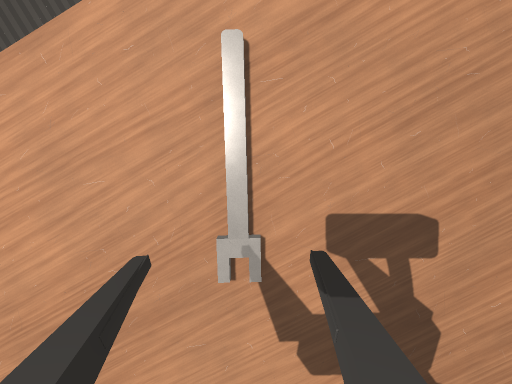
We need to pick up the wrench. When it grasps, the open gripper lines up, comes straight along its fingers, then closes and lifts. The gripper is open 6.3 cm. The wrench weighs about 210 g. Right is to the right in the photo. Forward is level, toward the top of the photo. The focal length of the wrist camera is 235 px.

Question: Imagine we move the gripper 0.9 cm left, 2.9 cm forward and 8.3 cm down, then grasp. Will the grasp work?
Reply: Yes.

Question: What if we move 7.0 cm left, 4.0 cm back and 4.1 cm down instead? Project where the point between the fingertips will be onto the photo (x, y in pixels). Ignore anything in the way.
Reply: (119, 295)

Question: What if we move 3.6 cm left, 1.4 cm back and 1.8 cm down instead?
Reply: (159, 271)

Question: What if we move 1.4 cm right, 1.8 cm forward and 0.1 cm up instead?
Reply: (264, 214)

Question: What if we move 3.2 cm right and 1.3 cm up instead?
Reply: (318, 272)

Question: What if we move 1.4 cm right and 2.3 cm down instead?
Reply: (264, 239)

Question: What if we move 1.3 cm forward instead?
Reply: (229, 226)

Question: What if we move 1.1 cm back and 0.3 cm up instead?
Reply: (229, 289)
